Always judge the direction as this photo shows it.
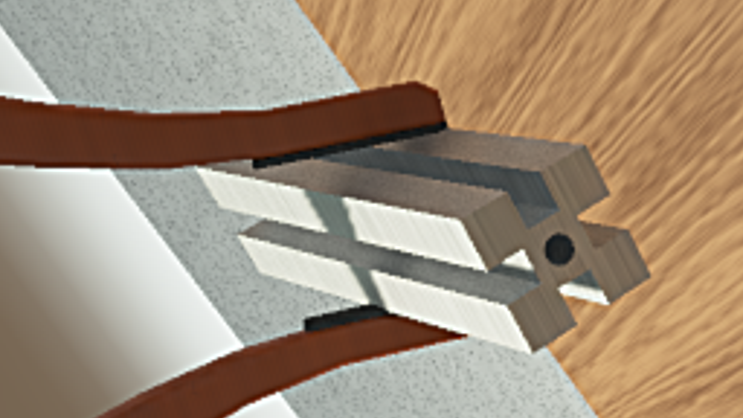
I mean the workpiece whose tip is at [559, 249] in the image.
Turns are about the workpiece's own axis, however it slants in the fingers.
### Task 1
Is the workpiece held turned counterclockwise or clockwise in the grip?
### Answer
Counterclockwise
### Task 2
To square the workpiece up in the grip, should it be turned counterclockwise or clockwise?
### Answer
Clockwise
